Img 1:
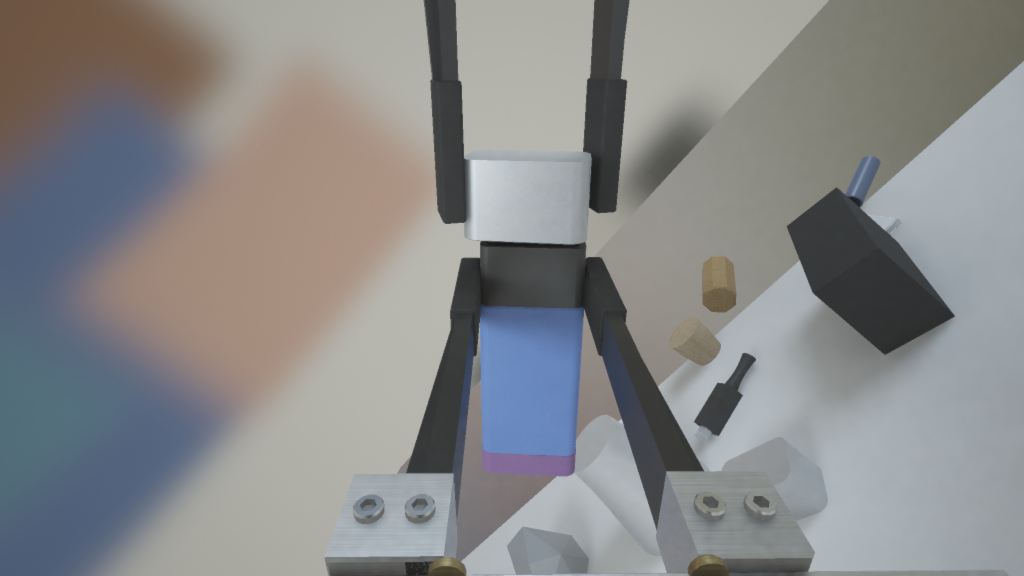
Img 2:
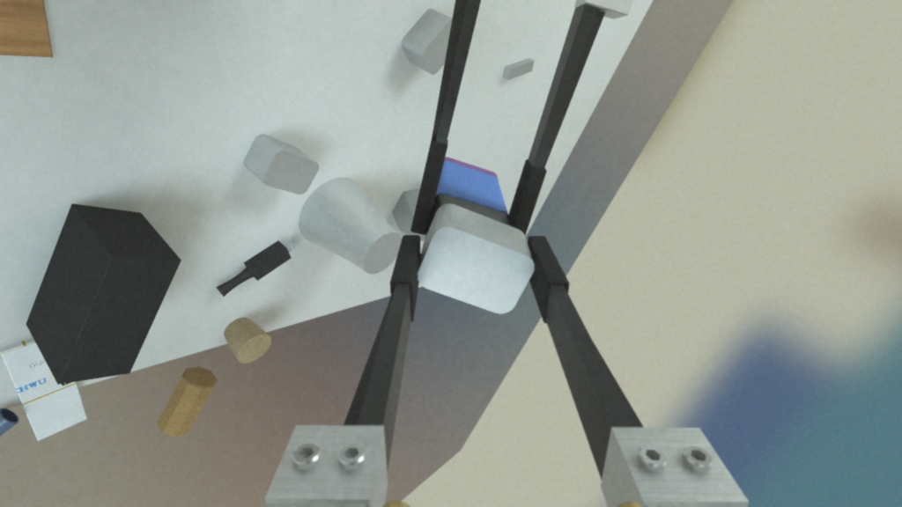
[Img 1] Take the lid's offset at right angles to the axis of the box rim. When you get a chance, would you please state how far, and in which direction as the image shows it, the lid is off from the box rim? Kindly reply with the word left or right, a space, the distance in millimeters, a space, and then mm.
left 2.1 mm

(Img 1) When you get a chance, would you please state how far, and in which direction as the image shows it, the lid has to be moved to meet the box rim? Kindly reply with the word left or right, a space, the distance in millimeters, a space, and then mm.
right 2.1 mm

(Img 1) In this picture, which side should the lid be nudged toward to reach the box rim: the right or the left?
It should be nudged toward the right.

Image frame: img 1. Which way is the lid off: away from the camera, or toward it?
toward

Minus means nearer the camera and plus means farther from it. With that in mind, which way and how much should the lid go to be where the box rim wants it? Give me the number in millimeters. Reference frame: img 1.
+1.0 mm
